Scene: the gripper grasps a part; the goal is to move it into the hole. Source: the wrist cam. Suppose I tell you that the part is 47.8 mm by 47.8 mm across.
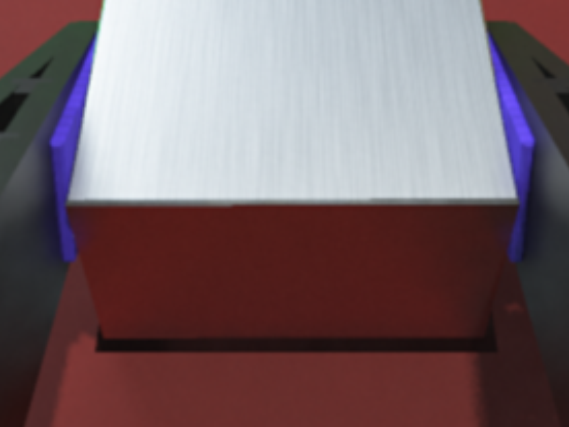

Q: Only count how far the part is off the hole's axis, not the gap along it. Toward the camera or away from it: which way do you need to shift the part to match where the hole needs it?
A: Away
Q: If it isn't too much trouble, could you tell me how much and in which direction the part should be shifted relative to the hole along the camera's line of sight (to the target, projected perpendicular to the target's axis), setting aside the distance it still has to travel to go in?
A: 0.6 mm away from the camera
